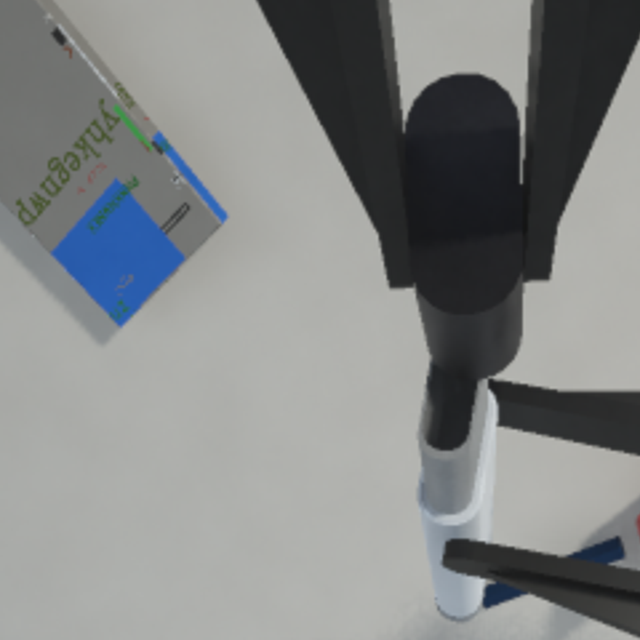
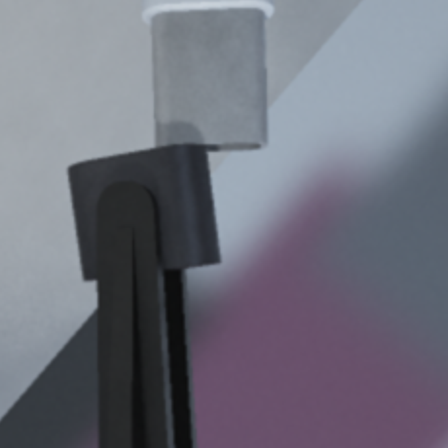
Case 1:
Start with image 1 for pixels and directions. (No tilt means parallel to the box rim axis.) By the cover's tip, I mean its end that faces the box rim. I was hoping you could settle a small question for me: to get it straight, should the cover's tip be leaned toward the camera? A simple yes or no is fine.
Yes

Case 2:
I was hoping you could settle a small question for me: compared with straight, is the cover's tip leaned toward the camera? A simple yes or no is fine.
No

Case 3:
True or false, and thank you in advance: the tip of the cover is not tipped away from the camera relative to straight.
False

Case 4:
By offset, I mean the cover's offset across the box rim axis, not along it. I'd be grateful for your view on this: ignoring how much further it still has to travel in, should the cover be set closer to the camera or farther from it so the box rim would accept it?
closer

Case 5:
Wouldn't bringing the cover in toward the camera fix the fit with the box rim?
Yes

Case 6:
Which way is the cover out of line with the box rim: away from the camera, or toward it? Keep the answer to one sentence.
It is out of line away from the camera.

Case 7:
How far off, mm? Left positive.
-3.1 mm

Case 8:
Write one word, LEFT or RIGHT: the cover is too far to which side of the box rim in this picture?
RIGHT

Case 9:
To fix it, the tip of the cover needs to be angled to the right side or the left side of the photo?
It needs to be angled to the left side.

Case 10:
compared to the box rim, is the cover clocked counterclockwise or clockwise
counterclockwise

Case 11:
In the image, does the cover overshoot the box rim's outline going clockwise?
No.
